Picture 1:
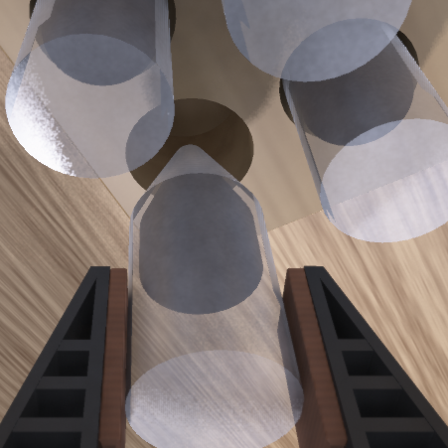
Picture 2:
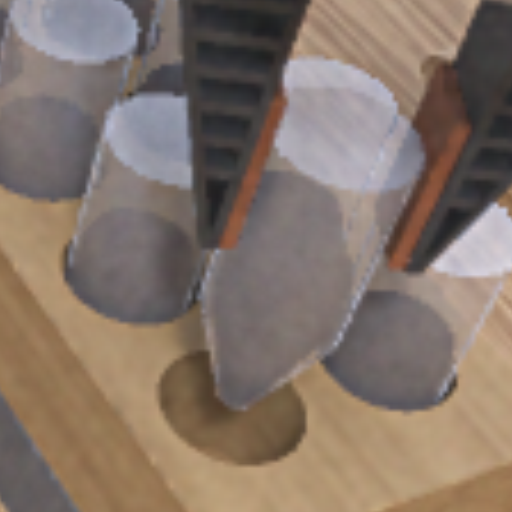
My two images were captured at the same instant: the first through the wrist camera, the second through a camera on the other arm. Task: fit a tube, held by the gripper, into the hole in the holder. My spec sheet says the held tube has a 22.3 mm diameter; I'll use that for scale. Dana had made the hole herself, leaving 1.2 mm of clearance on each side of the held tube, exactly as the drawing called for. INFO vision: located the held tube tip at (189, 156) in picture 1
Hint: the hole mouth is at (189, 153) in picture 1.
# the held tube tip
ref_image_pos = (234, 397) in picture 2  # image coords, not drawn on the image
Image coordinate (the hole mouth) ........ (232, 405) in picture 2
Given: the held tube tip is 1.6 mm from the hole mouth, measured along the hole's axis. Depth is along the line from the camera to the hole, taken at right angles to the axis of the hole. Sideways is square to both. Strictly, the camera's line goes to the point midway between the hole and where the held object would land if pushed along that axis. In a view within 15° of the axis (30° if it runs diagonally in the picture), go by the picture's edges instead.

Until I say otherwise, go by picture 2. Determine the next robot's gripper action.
It's lined up and straight, so guide it straight in.
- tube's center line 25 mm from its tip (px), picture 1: (198, 247)
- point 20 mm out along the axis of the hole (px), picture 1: (195, 222)
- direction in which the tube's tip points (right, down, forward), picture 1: [-0.01, -0.58, 0.81]
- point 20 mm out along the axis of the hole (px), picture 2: (267, 319)
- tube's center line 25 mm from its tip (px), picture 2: (281, 287)
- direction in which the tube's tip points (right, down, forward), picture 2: [-0.12, 0.65, 0.75]
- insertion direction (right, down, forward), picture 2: [-0.12, 0.65, 0.75]
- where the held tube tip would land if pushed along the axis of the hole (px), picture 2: (231, 403)
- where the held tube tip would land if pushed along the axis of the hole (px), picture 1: (189, 151)

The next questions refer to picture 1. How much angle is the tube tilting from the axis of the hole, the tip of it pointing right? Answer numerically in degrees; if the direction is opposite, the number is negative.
0
